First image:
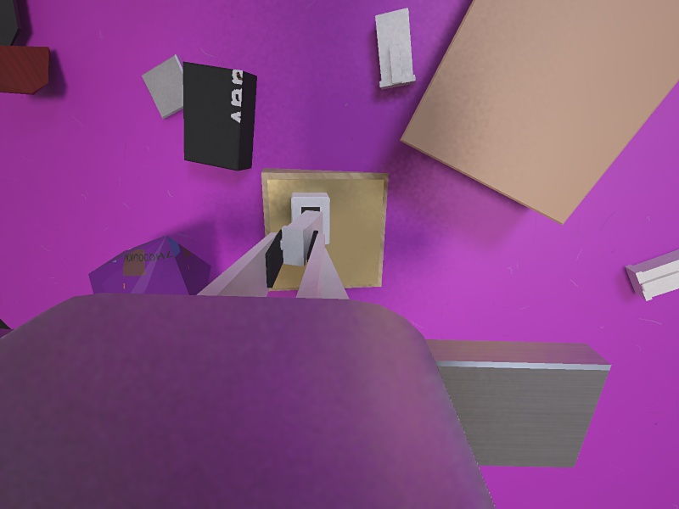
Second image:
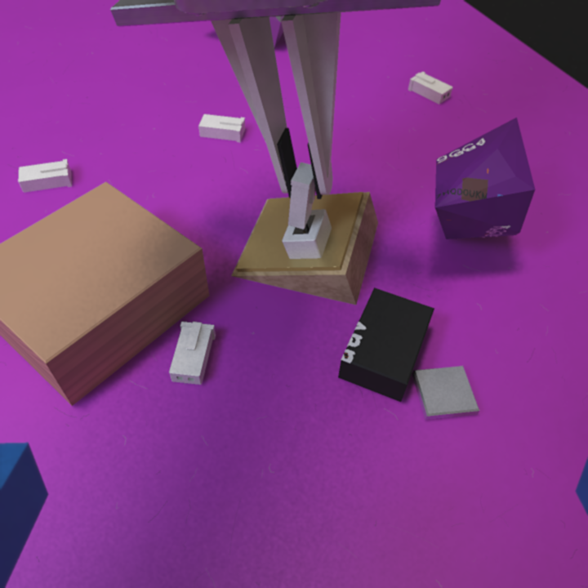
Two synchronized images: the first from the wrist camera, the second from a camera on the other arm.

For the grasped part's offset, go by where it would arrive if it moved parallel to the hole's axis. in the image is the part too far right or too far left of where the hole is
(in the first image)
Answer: too far right

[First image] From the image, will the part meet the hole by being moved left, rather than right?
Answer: Yes

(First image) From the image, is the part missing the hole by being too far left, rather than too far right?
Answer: No

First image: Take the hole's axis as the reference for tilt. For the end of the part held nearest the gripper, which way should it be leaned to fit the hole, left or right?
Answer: right

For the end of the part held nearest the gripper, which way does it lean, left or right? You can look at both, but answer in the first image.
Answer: left

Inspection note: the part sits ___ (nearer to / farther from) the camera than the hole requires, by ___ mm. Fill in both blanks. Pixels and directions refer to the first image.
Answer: Farther from, 0.9 mm

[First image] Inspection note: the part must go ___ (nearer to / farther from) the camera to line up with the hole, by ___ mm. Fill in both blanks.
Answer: Nearer to, 0.9 mm

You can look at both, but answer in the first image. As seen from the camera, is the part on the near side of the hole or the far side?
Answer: far
